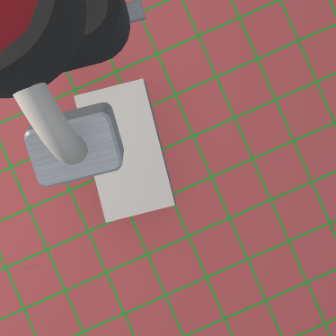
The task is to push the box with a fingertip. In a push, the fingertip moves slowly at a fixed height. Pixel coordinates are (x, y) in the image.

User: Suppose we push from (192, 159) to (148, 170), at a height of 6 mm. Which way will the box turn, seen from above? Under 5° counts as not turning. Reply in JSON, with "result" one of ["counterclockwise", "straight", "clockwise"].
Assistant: {"result": "clockwise"}
